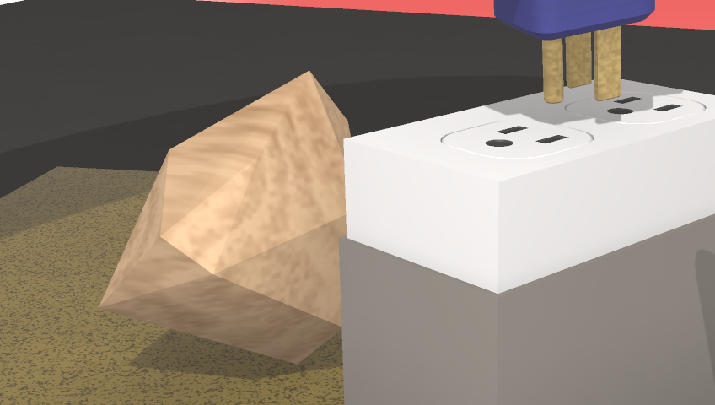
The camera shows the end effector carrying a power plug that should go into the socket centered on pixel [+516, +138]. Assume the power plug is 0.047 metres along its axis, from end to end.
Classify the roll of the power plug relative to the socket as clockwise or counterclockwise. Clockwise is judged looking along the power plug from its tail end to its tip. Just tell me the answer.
Clockwise
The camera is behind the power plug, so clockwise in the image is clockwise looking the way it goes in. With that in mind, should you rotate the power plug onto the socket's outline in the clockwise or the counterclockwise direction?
Rotate it in the counterclockwise direction.
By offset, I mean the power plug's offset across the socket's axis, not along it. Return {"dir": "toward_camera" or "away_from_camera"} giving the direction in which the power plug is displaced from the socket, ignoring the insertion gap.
{"dir": "away_from_camera"}
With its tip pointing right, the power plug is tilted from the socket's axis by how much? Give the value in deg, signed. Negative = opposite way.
2
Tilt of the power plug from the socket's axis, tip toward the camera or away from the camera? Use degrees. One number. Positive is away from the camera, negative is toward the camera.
6
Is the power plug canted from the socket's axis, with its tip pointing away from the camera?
Yes
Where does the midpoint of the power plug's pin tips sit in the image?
(575, 96)
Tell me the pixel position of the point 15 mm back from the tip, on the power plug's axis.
(573, 36)
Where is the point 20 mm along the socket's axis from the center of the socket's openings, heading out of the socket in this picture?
(517, 54)
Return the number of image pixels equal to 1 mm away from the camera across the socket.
1.1
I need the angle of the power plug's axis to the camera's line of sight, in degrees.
71
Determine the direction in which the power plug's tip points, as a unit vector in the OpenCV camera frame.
[0.09, 0.92, 0.39]
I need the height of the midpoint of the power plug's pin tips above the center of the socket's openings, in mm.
7
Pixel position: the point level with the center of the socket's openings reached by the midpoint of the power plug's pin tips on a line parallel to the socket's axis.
(574, 124)
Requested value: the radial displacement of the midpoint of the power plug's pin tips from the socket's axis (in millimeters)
19
